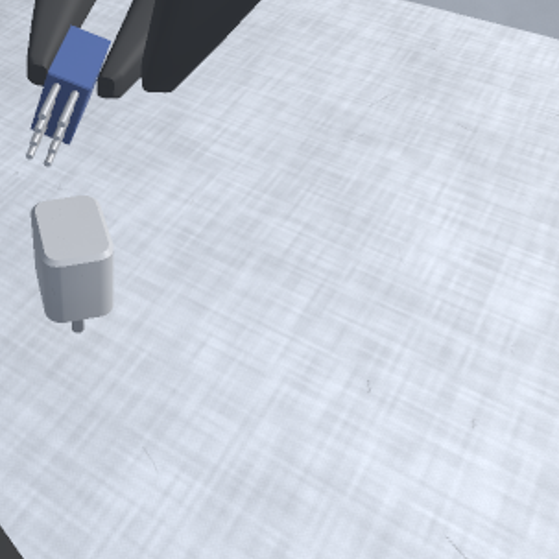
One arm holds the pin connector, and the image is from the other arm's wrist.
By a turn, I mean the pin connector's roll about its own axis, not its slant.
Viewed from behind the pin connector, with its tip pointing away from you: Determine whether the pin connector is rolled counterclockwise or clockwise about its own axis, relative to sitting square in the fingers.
counterclockwise
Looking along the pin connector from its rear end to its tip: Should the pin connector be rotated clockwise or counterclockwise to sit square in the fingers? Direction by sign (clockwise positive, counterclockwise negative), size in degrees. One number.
+15
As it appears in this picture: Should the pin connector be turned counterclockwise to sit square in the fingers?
yes
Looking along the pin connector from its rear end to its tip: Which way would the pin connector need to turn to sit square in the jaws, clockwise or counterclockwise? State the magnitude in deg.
clockwise, 15°
